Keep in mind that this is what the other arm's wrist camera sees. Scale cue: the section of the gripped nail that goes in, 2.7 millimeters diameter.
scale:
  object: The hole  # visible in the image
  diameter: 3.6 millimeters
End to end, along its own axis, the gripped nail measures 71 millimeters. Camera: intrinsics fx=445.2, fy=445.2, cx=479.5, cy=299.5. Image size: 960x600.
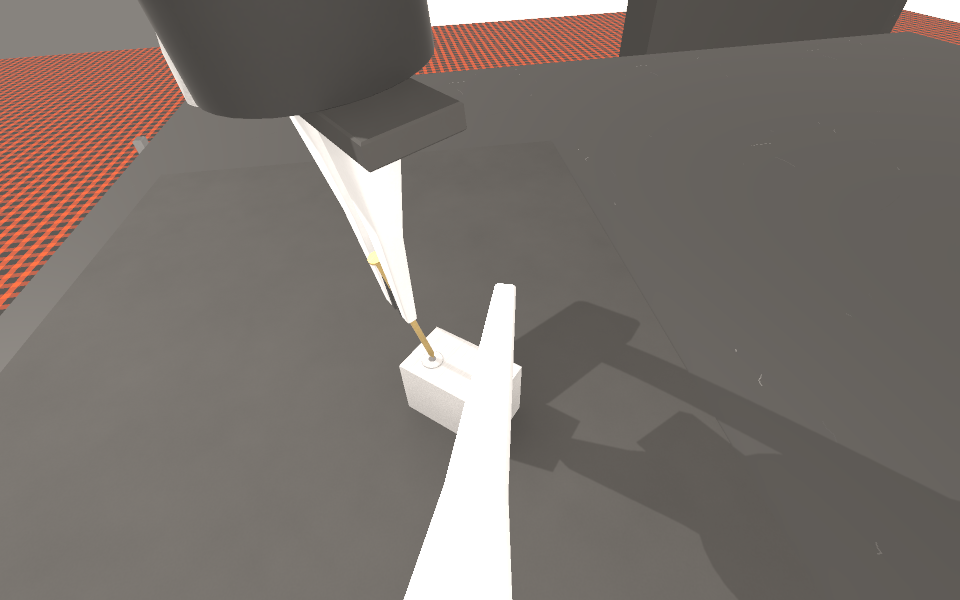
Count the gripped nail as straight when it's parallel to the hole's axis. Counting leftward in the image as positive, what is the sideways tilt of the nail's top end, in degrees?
11.6°
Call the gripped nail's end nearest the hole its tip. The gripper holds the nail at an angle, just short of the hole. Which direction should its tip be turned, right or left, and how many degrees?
Left, 11.6 degrees
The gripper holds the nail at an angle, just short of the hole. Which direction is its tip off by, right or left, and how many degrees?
Right, 11.6 degrees
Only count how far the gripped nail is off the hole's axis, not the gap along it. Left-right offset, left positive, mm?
-0.7 mm
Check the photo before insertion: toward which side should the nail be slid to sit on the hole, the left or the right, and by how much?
The left, 0.7 mm
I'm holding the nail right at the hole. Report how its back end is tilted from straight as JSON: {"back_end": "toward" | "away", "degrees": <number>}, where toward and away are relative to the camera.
{"back_end": "toward", "degrees": 7.6}
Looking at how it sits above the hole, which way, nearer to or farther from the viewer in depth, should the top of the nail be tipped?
Away from the viewer
